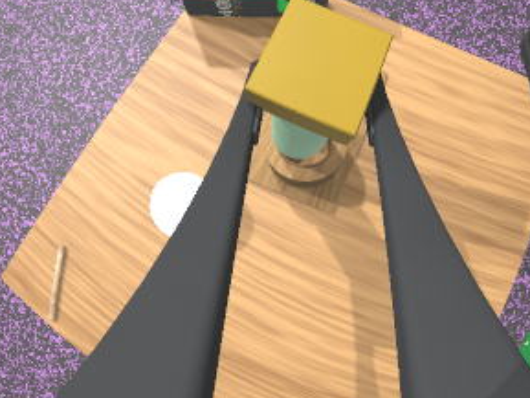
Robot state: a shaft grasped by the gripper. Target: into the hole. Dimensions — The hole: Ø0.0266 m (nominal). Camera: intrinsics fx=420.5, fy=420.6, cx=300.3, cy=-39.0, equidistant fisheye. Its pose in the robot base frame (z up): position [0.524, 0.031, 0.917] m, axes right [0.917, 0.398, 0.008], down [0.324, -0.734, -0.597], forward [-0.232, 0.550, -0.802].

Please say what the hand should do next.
Tilt the shaft's back end 3° left and 3° up in the image, pivoting on its leading end. Move the shaft 3 mm right and 1 mm down in the image. Then push it straight in.
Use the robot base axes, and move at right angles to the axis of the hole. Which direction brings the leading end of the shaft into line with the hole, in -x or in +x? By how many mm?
4 mm +x
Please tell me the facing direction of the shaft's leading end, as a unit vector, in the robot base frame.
[-0.07, 0.03, -1.00]
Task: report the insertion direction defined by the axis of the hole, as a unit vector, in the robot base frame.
[0.00, 0.00, -1.00]
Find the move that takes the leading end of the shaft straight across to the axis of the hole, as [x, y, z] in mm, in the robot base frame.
[3.5, 0.1, 0.0]
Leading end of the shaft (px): [299, 132]
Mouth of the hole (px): [305, 139]
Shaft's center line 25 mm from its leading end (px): [302, 123]
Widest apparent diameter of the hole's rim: 52 px
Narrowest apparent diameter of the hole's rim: 49 px
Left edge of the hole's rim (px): [279, 139]
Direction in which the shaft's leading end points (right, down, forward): [-0.06, 0.55, 0.83]
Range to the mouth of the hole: 21.9 cm
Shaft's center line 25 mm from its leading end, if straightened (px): [299, 119]
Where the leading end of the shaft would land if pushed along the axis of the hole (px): [299, 137]
